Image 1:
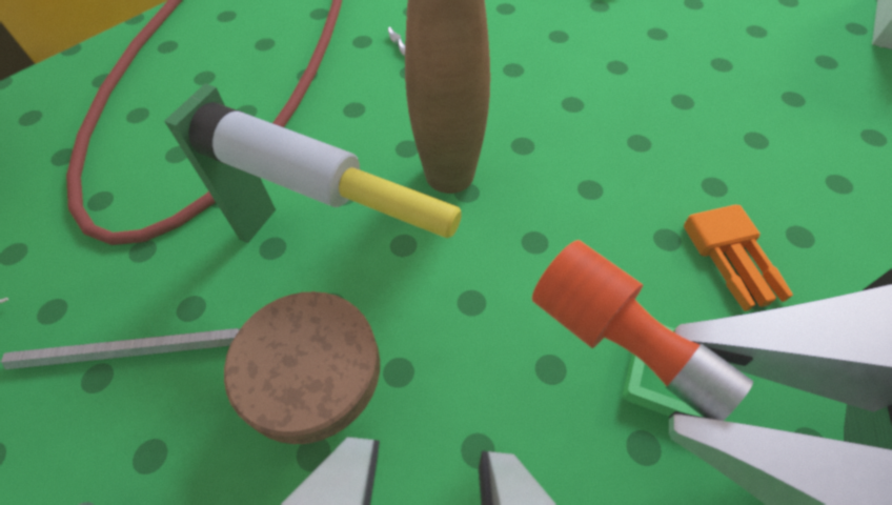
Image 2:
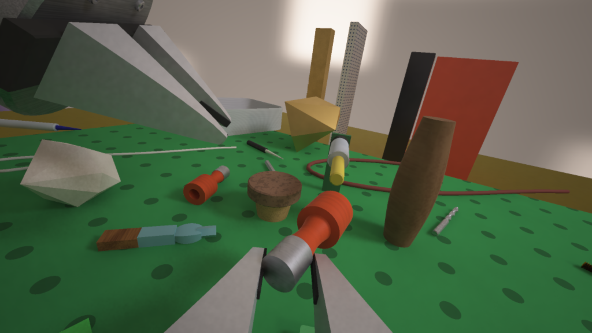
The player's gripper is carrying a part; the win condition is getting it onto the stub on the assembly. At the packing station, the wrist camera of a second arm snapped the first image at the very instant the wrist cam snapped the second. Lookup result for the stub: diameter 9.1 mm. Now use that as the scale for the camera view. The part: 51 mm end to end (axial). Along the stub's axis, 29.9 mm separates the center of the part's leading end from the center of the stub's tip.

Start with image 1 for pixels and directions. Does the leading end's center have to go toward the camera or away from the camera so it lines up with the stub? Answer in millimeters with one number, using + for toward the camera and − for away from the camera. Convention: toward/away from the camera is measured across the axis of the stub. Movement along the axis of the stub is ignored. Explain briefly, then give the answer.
Image 1: leading end at x=556, y=271, stub at x=455, y=224
Image 2: leading end at x=333, y=209, stub at x=336, y=179
Let g be the gap along the axis, d the offset away from image 1's camera, and s the offset downward in image 1
s ≈ 2.0 mm
In image 1 it looks 29.7 mm out along the axis: 0.97 g + 0.26 d = 29.7
In image 2 it looks 15.4 mm out along the axis: 0.4 g + 0.82 d + 0.41 s = 15.4
Solving: g = 29.7 mm, d = 3.3 mm
Answer: 3.3
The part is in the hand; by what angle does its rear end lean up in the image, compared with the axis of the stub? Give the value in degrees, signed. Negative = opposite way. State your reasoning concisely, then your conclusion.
Leading end at x=556, y=271
50 mm back along its center line: x=729, y=400
If it were straight, that would be at x=750, y=347
The difference has a component of 54.9 px down in the image
At about 4.22 px/mm, that's 54.9 / 4.22 = 13.0 mm
Its rear end leans asin(13.0 / 50) = 15° that way, so its leading end points up in the image
Answer: -15
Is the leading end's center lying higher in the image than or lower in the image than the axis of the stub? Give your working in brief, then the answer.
Leading end at x=556, y=271, stub at x=455, y=224
Gap along the axis ≈ 29.9 mm
Pushed straight on, it lands at x=455, y=231
Its miss has a component of 7.3 px down in the image
Scale that way ≈ 3.58 px/mm
Offset = 7.3 / 3.58 = 2.0 mm
Answer: Lower
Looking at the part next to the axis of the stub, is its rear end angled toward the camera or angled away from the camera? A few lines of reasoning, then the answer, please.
If it were straight, the part would be seen about 87° from end-on
It's seen about 77° from end-on
Its rear end leans 87 - 77 = 10° toward the camera, so its leading end points away from the camera
Answer: Toward
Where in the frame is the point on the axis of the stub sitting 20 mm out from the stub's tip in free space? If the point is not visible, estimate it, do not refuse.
x=523, y=250
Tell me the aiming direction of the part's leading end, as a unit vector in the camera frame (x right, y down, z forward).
[-0.71, -0.58, 0.40]
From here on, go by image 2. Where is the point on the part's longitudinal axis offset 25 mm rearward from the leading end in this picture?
x=311, y=234
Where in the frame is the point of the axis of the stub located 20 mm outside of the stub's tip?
x=335, y=194
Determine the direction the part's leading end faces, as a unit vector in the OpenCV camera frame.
[0.50, -0.26, 0.83]
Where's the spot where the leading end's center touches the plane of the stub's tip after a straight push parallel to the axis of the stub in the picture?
x=335, y=184
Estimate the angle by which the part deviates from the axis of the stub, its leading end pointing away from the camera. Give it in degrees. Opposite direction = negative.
3
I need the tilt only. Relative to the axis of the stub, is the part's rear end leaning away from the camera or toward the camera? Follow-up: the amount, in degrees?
3 degrees toward
